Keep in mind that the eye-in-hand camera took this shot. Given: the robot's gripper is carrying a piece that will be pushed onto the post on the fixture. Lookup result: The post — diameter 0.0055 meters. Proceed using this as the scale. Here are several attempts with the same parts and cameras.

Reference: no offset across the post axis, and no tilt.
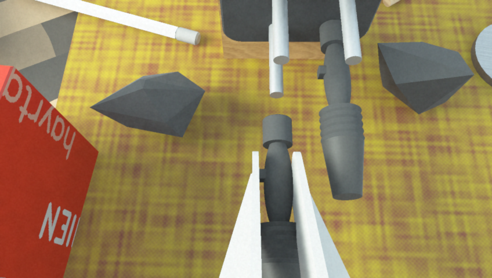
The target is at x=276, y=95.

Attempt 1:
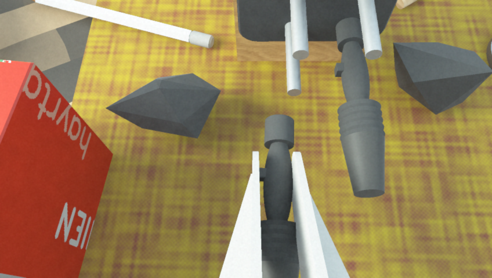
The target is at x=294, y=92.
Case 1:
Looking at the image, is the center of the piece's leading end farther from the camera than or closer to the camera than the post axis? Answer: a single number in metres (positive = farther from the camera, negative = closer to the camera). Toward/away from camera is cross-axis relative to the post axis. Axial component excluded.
0.0017

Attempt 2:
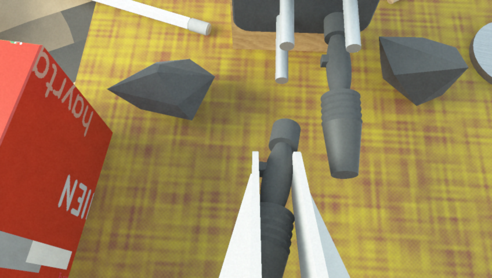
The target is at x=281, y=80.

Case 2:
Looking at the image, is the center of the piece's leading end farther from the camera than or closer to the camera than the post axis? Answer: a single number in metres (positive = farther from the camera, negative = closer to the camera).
-0.0023

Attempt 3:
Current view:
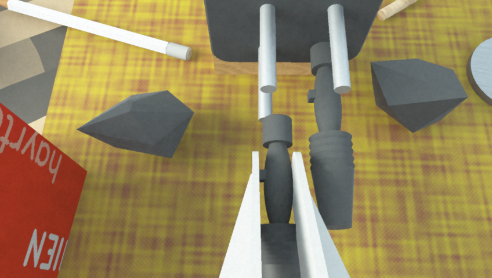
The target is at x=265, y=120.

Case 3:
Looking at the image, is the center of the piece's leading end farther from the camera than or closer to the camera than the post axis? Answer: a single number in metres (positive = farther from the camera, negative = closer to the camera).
-0.0012

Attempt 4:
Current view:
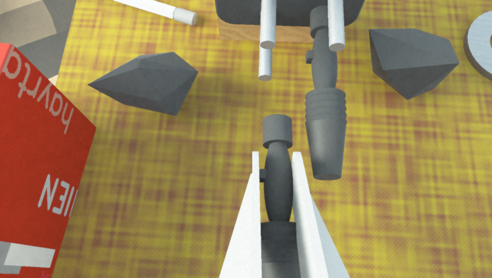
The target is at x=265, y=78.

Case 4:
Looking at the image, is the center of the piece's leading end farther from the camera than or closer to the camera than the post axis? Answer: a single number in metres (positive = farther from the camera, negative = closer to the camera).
-0.0036

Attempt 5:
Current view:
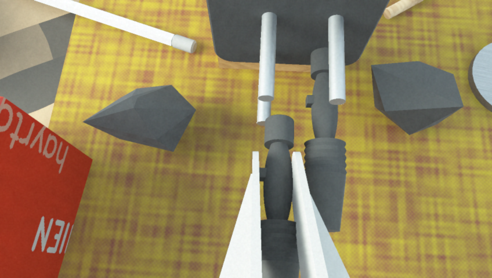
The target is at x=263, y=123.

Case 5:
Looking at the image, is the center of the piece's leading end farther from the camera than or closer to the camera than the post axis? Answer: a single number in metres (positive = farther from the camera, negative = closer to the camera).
-0.0054

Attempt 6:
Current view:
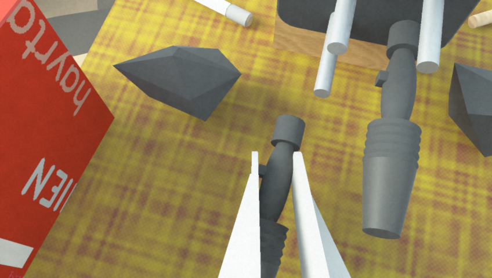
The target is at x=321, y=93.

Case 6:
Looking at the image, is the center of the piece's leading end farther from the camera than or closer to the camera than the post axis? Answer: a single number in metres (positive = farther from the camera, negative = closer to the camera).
0.0224

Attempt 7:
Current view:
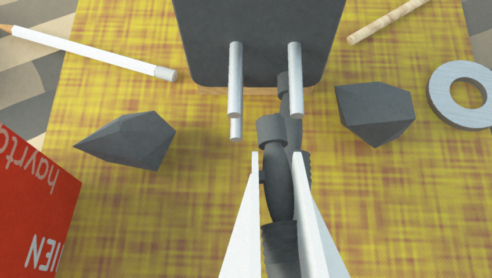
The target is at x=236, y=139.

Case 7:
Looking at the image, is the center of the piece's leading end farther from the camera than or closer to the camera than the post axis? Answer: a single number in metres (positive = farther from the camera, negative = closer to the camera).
-0.0245
